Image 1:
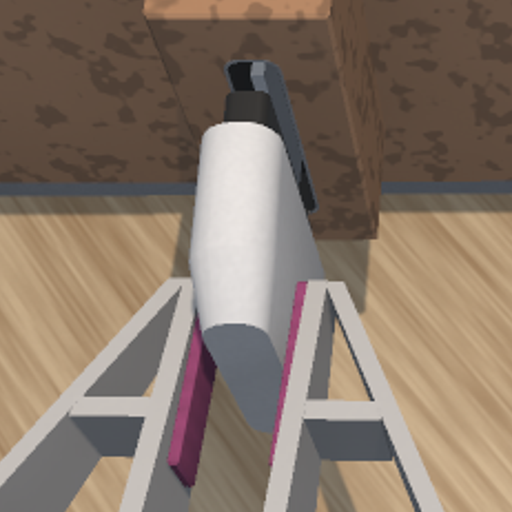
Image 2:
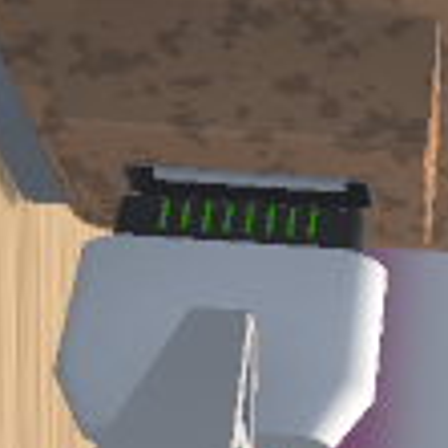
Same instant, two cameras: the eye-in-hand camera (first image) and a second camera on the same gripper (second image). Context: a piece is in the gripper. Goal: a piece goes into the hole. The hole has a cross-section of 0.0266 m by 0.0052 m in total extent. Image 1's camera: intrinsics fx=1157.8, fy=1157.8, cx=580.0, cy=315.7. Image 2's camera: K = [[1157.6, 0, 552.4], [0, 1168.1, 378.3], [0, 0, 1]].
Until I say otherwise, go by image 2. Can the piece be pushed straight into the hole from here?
Not yet. Swing the piece's tail end 3° to the near side, pivoting on its leading end. Then guide it straight in.
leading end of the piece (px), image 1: [272, 167]
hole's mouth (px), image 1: [275, 143]
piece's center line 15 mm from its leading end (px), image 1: [264, 281]
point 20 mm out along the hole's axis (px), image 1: [255, 295]
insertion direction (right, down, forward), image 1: [-0.03, -0.86, 0.50]
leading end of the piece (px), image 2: [245, 212]
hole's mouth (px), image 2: [249, 187]
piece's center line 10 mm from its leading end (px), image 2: [231, 292]
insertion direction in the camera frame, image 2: [0.02, -0.88, 0.48]
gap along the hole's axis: 3.3 mm
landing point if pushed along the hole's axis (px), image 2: [249, 188]
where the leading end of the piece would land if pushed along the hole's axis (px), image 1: [275, 143]
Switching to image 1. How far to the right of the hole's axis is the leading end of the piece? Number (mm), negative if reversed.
0.0
